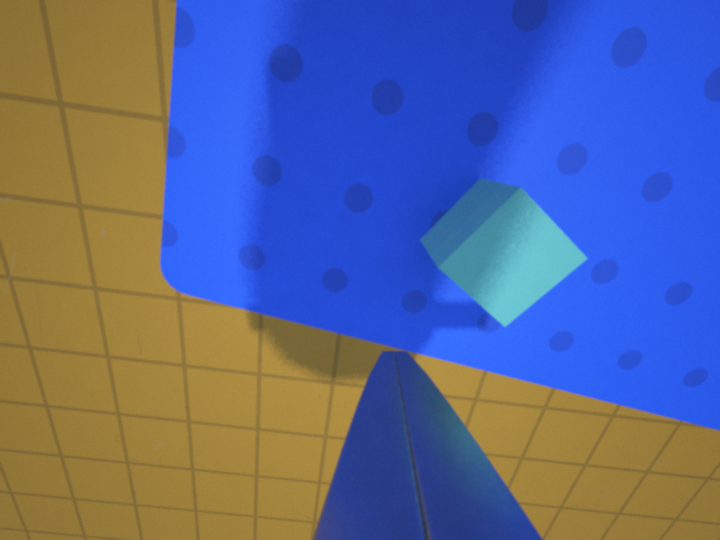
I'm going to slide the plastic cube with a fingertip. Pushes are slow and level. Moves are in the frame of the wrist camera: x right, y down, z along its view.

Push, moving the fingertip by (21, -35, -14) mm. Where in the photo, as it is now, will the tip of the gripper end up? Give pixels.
(463, 265)

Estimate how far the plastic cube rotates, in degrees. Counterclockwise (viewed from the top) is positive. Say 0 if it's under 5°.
-22
